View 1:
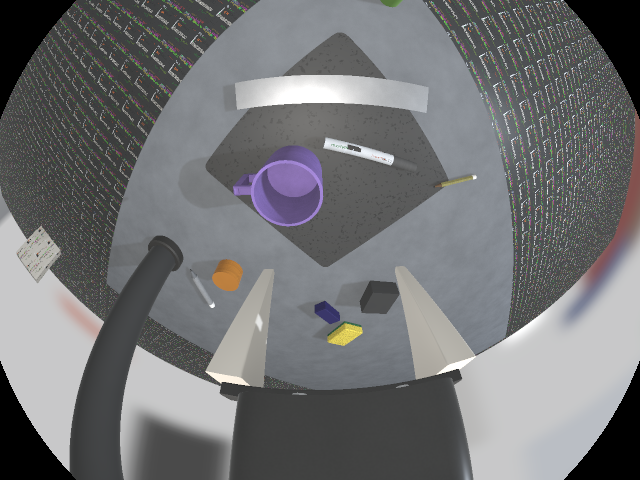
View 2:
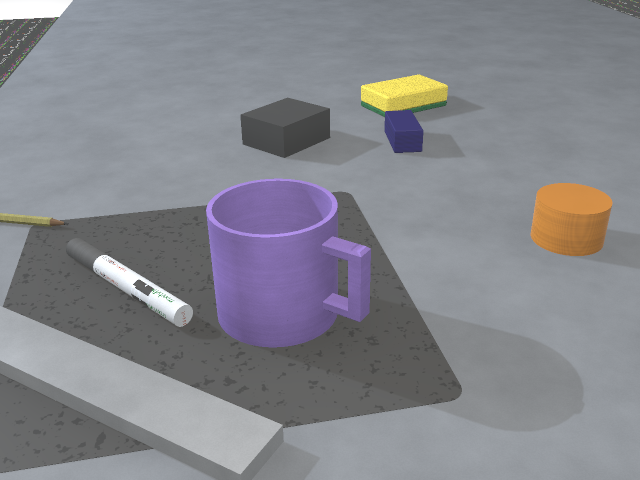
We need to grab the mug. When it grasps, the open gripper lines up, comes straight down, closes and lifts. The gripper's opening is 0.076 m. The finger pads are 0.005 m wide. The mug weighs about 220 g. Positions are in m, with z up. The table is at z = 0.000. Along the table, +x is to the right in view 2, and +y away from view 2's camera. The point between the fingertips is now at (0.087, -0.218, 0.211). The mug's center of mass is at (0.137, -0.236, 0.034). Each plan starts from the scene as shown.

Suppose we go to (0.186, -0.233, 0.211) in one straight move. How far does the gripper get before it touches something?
All the way

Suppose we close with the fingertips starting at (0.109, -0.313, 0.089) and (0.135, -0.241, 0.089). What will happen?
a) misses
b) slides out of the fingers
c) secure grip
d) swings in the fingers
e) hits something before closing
a

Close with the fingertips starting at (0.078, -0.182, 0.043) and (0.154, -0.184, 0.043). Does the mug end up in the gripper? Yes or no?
No

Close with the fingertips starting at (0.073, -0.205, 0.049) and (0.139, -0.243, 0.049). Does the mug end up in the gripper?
Yes

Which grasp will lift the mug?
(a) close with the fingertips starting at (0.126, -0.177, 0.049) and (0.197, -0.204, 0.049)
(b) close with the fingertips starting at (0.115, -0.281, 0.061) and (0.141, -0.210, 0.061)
(b)

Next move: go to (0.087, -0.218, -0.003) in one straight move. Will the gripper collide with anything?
Yes.
